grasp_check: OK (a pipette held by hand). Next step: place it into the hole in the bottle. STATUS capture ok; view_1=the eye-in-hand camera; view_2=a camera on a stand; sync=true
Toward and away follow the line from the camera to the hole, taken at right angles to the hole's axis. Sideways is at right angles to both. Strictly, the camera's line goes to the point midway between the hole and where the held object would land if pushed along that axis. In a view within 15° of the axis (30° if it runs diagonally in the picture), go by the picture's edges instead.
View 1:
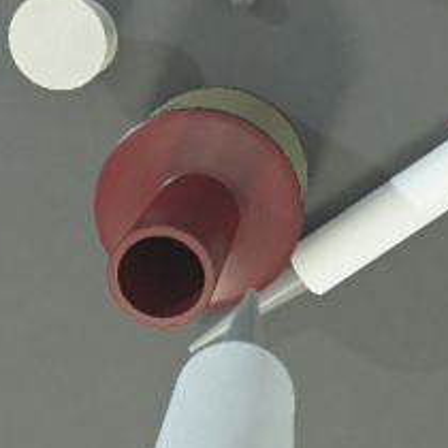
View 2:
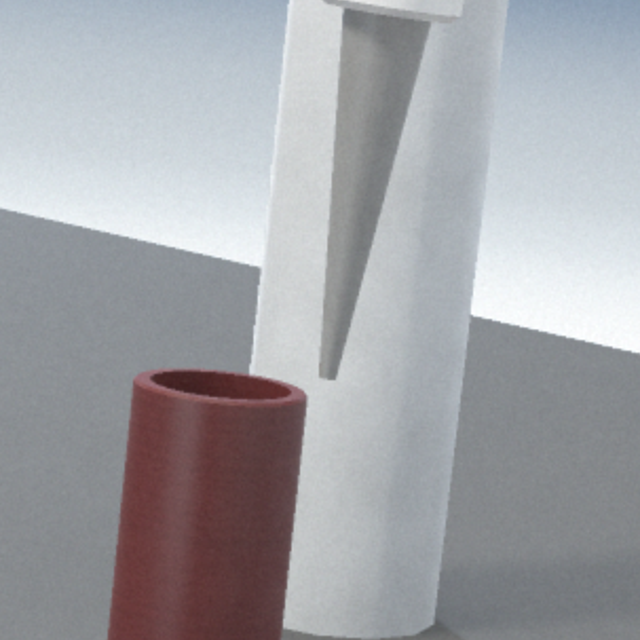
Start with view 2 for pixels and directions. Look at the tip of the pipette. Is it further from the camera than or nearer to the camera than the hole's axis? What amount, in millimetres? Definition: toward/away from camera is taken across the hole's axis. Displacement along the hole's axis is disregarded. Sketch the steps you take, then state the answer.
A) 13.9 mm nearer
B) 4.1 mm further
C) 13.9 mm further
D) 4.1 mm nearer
View 2: leading end at [327, 378], hole at [221, 385]
View 1: leading end at [252, 293], hole at [161, 277]
Let g be the gap along the axis, d the offset away from view 2's camera, and s the offset to the right in view 2
s ≈ 13.1 mm
In view 2 it looks 2.2 mm out along the axis: 0.98 g + 0.18 d = 2.2
In view 1 it looks 17.3 mm across the axis (right is positive): -0.96 d + 0.3 s = 17.3
Solving: g = 4.8 mm, d = -13.9 mm
=> A

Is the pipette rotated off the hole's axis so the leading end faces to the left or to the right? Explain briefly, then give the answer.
Leading end at [327, 378]
30 mm back along its center line: [367, 137]
If it were straight, that would be at [354, 136]
The difference has a component of 13.0 px to the right
At about 8.24 px/mm, that's 13.0 / 8.24 = 1.6 mm
Its tail end leans asin(1.6 / 30) = 3° that way, so its leading end points to the left
=> left

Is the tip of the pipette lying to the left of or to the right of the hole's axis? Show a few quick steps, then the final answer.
Leading end at [327, 378], hole at [221, 385]
Gap along the axis ≈ 4.8 mm
Pushed straight in, it lands at [323, 416]
Its miss has a component of 104.7 px to the right
Scale that way ≈ 7.96 px/mm
Offset = 104.7 / 7.96 = 13.2 mm
=> right
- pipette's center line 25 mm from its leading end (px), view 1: [244, 341]
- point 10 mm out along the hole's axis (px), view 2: [229, 308]
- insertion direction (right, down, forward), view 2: [-0.10, 0.98, 0.15]
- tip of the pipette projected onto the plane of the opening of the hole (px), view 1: [254, 284]
